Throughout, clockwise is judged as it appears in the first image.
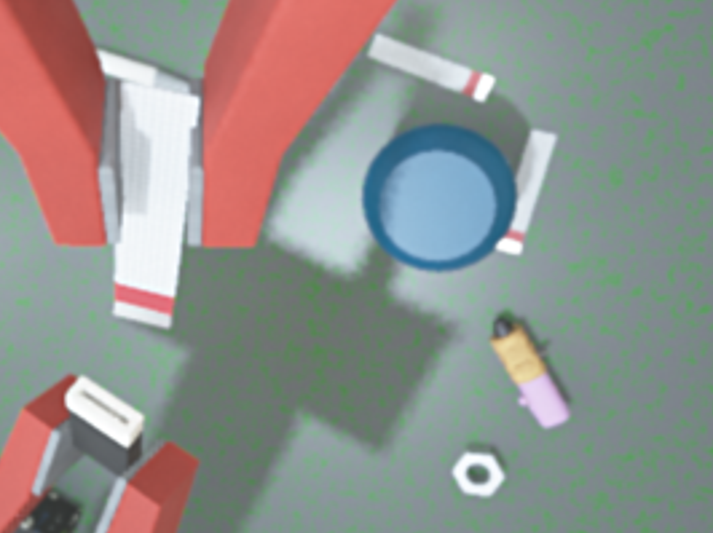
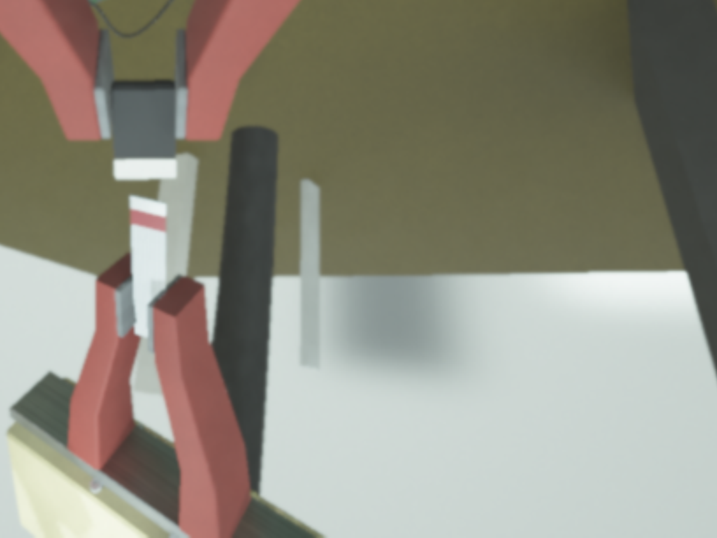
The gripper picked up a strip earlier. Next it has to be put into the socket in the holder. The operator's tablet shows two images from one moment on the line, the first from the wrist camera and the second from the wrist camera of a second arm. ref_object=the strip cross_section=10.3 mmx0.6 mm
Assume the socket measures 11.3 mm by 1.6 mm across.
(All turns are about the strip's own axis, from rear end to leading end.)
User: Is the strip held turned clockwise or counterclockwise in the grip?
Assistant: clockwise
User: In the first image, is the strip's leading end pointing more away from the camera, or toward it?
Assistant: away
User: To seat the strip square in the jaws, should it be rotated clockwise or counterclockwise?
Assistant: counterclockwise
